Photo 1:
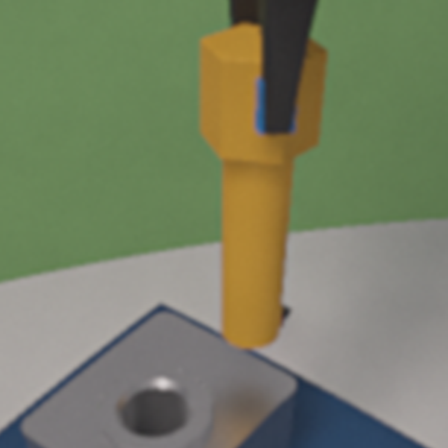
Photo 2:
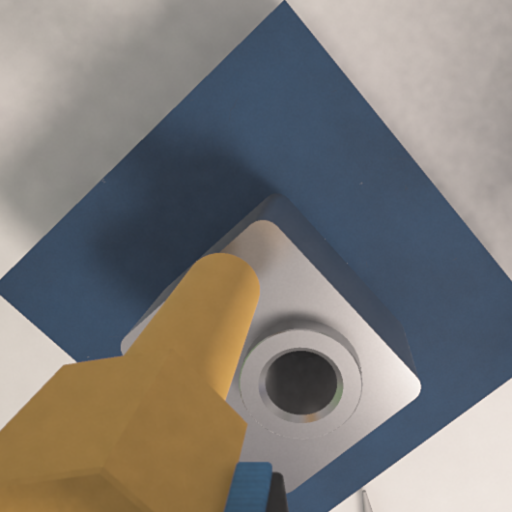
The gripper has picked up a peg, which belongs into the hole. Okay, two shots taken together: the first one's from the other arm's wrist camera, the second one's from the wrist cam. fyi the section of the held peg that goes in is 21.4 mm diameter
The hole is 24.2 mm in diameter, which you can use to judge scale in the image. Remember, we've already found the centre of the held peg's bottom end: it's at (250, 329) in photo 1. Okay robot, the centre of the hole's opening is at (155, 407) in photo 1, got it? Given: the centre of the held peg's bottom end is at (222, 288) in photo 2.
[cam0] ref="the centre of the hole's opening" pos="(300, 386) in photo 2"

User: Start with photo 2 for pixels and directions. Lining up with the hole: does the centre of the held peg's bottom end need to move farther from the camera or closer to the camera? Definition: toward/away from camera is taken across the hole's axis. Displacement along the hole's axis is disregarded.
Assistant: farther

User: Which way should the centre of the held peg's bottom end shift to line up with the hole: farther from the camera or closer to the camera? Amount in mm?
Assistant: farther, 30.9 mm

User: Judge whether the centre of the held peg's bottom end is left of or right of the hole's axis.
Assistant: left

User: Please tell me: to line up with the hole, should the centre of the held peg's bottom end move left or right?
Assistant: right

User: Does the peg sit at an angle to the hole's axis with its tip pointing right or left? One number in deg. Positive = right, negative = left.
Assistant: 0

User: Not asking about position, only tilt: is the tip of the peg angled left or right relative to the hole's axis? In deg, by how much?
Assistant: 0°
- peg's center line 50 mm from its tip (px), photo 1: (256, 213)
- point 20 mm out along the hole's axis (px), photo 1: (151, 367)
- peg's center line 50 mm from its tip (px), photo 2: (182, 365)
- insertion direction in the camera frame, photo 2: [-0.02, -0.34, 0.94]
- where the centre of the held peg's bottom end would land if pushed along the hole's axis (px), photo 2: (229, 276)
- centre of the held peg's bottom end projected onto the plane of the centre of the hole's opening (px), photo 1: (249, 353)

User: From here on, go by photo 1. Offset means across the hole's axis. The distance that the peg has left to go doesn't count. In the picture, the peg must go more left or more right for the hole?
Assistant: More left

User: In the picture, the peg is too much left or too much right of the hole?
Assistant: Too much right
